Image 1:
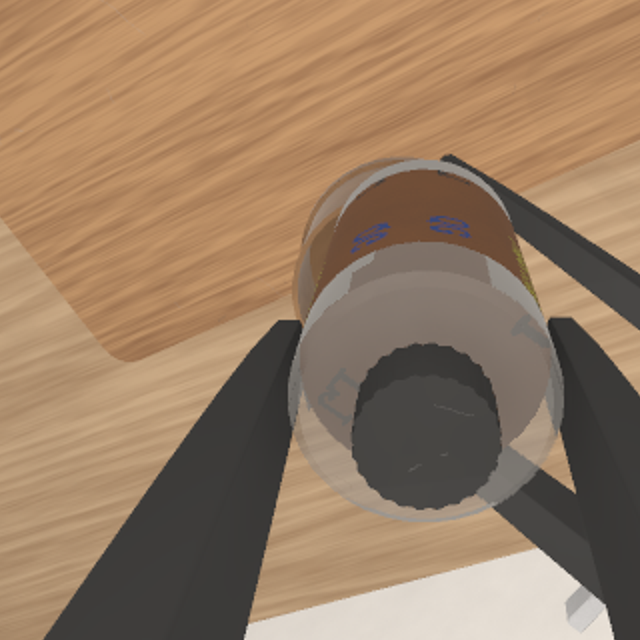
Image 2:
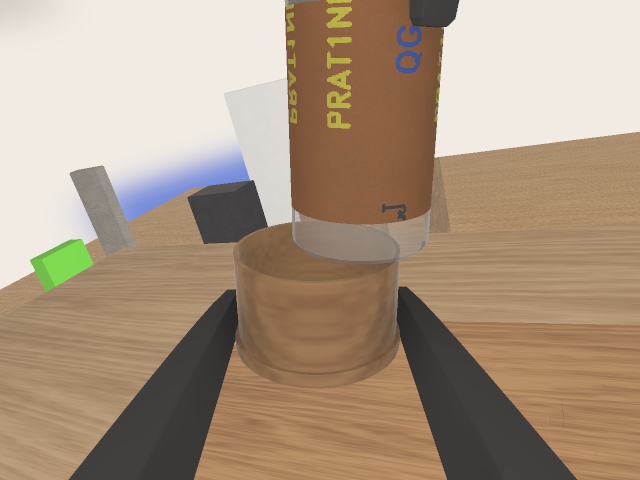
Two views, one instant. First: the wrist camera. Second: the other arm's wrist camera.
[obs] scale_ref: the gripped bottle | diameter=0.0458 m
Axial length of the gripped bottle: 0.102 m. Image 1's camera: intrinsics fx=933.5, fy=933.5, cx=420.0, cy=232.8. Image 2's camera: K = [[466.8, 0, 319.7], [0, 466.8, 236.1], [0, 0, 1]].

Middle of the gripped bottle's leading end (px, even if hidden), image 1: (424,245)
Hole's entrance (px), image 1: (398,294)
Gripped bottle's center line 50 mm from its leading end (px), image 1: (424,317)
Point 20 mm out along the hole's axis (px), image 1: (397,323)
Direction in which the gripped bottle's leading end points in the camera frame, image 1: [0.00, -0.28, 0.96]
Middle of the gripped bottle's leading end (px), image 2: (359,239)
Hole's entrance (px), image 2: (316,246)
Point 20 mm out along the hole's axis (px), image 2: (315,189)
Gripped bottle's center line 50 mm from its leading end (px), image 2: (362,87)
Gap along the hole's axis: 1.1 mm
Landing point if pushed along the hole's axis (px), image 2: (359,242)
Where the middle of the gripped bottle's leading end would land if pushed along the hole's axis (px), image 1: (424,244)
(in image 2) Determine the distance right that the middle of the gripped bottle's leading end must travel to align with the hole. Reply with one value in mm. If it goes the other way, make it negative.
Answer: -14.7
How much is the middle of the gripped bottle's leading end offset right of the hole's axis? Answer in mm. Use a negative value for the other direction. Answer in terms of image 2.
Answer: +14.7
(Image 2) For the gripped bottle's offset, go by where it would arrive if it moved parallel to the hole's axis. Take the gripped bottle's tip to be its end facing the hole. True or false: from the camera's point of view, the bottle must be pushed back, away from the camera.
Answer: False
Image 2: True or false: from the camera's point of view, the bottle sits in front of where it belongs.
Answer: False
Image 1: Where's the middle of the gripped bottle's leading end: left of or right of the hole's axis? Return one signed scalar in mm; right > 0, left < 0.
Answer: +6.1
